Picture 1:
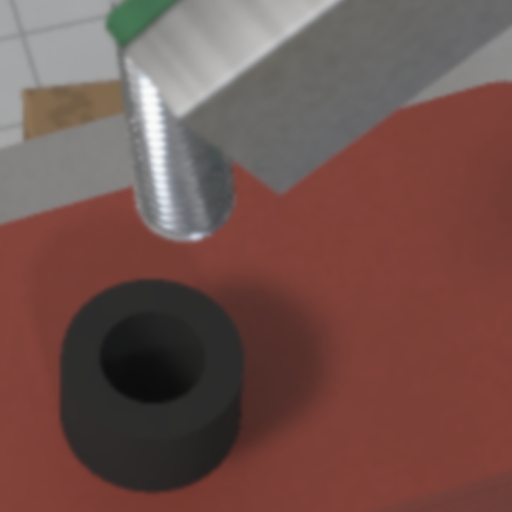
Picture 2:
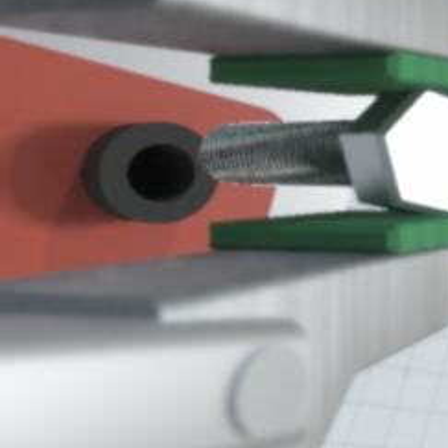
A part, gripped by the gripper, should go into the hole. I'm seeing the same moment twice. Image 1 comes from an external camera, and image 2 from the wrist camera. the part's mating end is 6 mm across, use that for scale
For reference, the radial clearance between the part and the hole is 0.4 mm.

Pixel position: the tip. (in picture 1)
[185, 198]

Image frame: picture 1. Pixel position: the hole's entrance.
[152, 357]

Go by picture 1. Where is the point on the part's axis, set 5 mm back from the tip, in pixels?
[181, 156]

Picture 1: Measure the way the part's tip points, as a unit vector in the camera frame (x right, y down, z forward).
[0.12, 0.53, 0.84]

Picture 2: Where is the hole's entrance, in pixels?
[162, 172]

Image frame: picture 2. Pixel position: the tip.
[230, 153]

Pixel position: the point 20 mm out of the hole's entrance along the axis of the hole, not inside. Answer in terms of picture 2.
[228, 175]

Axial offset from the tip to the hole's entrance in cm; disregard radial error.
2.15 cm

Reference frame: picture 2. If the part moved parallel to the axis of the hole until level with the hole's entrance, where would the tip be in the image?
[158, 153]

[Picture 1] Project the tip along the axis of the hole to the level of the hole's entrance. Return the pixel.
[176, 380]

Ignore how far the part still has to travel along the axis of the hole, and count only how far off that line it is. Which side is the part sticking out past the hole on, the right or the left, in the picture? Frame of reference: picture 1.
right

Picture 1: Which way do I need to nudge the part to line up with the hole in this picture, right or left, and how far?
Left, 1.6 mm

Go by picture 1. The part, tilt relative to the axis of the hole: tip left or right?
right

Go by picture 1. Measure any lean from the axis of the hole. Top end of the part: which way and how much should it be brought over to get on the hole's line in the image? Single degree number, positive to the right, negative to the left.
4.1°

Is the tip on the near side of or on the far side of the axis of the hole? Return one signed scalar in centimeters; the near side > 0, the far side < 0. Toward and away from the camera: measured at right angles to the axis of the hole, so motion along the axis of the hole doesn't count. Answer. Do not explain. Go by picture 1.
0.15

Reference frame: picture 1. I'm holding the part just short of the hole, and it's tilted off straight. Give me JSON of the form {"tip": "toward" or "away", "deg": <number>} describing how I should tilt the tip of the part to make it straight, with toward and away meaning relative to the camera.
{"tip": "toward", "deg": 3.4}
